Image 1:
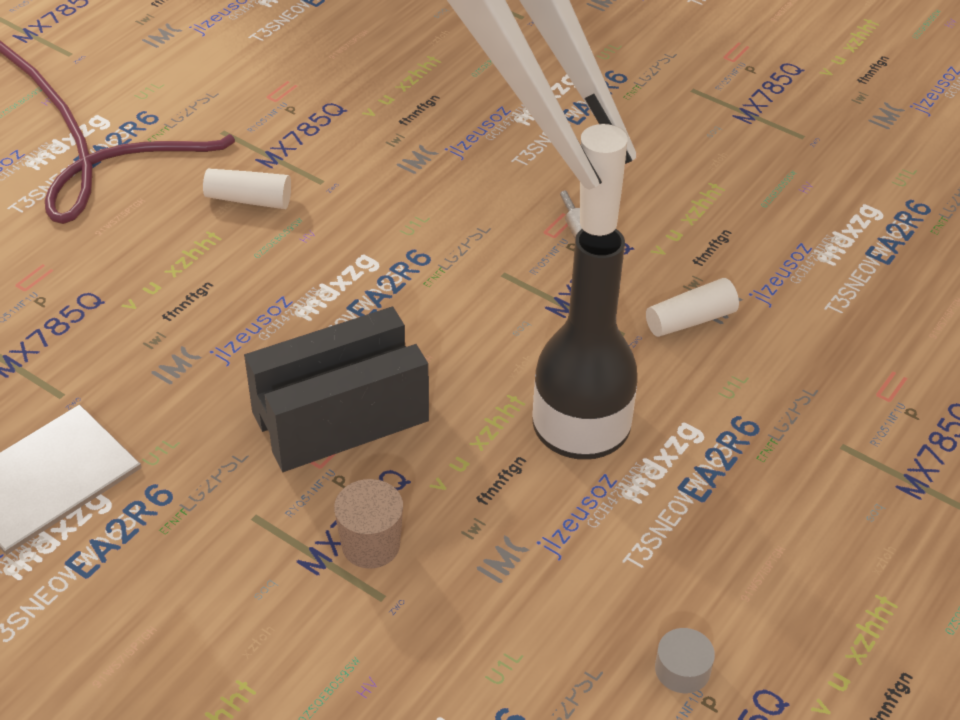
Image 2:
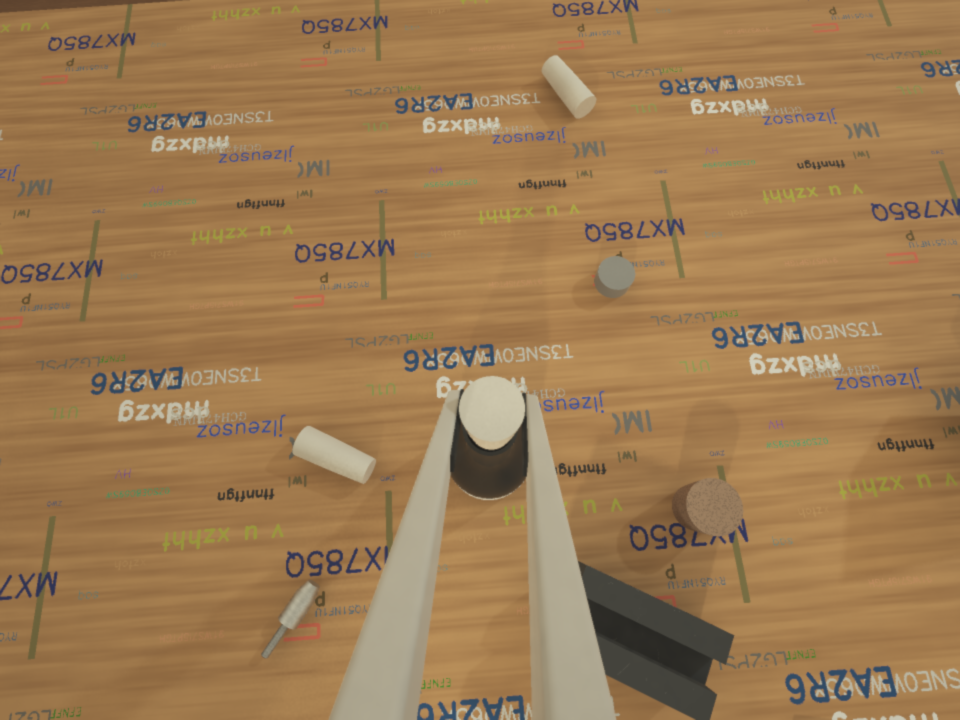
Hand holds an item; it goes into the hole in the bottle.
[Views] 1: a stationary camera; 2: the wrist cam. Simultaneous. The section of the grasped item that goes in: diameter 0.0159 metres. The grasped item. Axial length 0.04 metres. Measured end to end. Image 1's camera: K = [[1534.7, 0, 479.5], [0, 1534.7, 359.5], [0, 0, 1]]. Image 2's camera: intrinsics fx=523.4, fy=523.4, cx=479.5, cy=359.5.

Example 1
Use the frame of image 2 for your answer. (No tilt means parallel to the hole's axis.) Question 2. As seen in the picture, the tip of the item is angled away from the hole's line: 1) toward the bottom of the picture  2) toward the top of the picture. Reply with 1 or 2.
2

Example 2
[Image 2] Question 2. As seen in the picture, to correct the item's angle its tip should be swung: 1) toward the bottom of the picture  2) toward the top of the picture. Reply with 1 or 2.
1

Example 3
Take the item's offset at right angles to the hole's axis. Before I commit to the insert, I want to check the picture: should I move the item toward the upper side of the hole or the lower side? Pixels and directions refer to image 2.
Move it toward the upper side in the picture.

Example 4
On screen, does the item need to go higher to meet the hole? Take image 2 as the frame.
Yes
